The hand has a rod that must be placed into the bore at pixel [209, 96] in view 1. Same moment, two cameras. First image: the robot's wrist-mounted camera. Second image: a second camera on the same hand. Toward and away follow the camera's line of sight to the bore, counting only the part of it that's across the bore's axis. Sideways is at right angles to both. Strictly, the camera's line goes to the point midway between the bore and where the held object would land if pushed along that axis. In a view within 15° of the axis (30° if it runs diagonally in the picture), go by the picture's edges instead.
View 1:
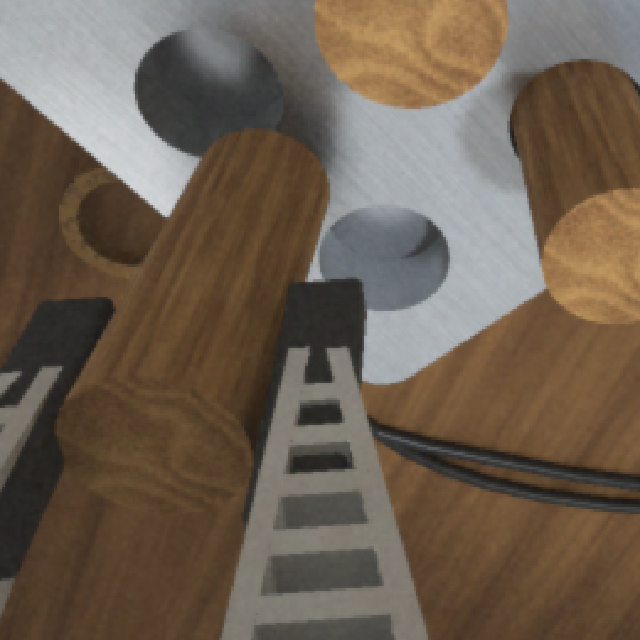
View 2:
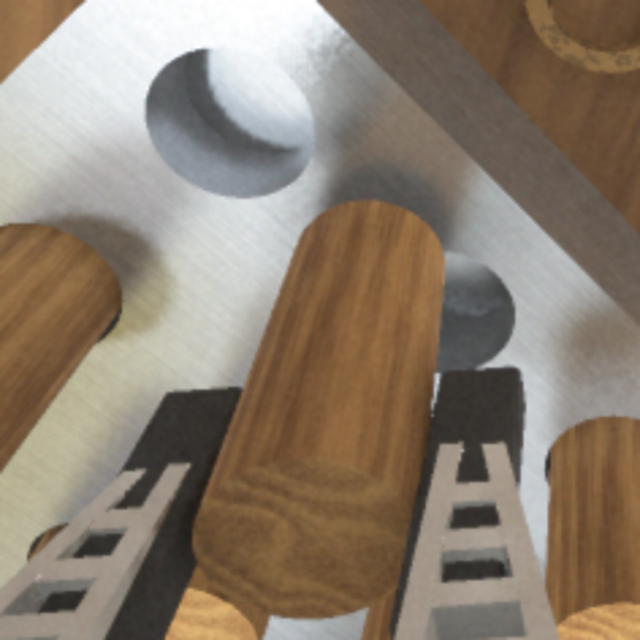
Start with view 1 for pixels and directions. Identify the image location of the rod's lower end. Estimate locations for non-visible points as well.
(263, 187)
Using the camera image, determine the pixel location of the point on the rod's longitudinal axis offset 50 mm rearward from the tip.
(172, 406)
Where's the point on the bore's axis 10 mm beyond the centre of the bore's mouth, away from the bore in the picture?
(196, 123)
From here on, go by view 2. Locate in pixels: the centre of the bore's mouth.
(441, 314)
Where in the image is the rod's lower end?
(370, 265)
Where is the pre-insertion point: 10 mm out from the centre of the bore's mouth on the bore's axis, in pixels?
(433, 350)
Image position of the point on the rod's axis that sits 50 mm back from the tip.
(318, 497)
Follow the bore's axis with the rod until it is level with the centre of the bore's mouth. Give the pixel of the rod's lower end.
(378, 243)
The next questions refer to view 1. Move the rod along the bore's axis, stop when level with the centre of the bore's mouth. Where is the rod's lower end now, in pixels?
(269, 166)
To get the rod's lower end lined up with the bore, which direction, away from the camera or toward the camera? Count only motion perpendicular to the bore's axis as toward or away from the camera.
toward
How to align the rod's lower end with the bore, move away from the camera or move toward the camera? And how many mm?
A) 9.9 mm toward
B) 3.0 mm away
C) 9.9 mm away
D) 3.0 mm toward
A
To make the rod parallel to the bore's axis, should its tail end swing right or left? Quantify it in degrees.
right, 3.7 degrees
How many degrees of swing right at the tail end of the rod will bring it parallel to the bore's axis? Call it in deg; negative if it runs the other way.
3.7
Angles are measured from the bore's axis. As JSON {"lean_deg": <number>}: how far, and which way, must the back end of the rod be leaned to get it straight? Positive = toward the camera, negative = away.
{"lean_deg": 2.4}
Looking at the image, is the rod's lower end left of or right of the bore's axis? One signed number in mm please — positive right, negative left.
14.3
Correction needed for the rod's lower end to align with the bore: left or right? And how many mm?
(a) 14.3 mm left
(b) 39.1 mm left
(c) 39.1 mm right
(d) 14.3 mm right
a
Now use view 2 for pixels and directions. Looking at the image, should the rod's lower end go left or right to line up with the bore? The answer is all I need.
right
